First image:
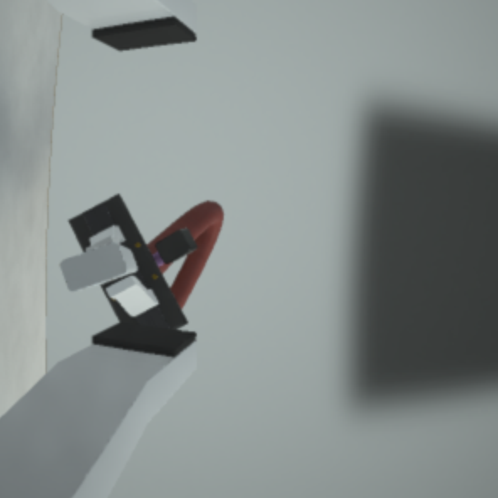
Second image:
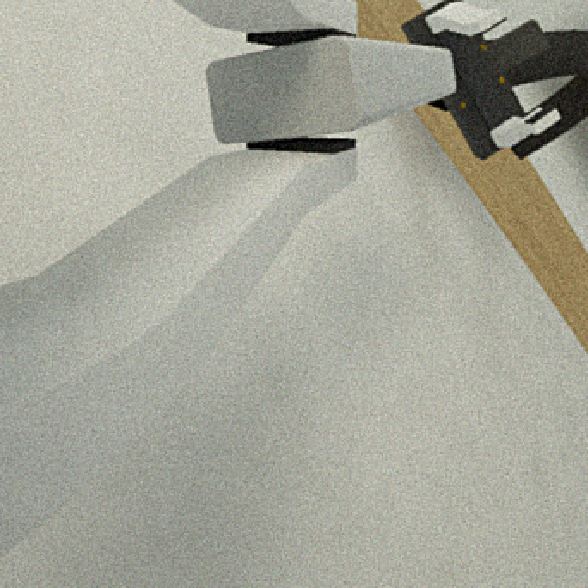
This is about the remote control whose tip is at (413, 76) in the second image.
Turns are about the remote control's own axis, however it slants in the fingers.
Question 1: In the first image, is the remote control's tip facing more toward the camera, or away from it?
toward

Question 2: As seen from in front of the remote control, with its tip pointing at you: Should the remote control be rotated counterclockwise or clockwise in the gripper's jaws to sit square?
counterclockwise

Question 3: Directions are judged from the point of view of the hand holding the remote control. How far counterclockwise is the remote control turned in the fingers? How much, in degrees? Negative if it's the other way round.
+8
